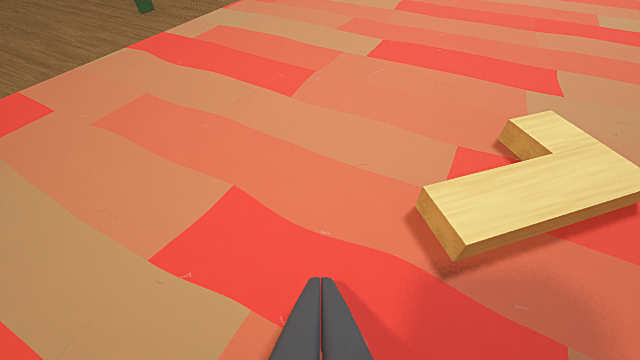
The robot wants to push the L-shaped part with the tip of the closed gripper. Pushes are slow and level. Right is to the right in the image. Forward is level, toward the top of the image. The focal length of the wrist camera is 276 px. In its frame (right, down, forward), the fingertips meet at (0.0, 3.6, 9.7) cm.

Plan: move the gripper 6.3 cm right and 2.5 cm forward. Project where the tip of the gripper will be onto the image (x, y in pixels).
(472, 221)

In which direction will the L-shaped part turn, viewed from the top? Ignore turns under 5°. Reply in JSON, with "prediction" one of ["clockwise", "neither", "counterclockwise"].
{"prediction": "neither"}

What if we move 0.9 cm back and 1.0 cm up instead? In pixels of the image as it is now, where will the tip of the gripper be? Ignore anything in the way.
(320, 297)

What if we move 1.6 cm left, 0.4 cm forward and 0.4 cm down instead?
(277, 275)
